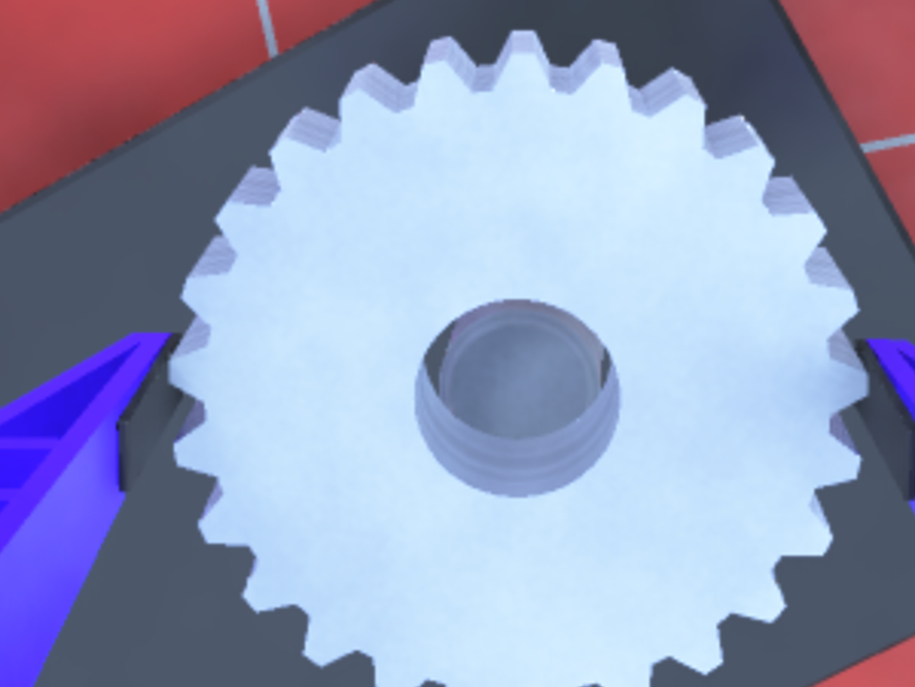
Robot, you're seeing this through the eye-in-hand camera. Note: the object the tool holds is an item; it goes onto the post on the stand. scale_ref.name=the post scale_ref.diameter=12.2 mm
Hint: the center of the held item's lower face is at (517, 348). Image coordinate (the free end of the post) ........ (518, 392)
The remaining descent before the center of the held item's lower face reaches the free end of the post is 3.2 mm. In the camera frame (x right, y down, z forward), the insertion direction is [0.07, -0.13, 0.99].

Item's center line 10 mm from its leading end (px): (517, 395)
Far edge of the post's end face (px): (506, 457)
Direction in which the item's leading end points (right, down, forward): [0.01, -0.15, 0.99]
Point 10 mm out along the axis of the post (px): (510, 438)
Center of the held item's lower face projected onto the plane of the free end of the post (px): (520, 335)
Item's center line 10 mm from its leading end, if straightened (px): (509, 391)
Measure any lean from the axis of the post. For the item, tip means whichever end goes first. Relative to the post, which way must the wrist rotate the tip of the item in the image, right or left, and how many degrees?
Right, 3 degrees
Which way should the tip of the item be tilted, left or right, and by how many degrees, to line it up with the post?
Right, 3 degrees
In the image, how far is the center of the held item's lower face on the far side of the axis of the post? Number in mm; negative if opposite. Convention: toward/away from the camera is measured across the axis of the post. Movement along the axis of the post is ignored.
-4.3
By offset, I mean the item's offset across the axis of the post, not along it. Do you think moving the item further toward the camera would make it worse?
Yes
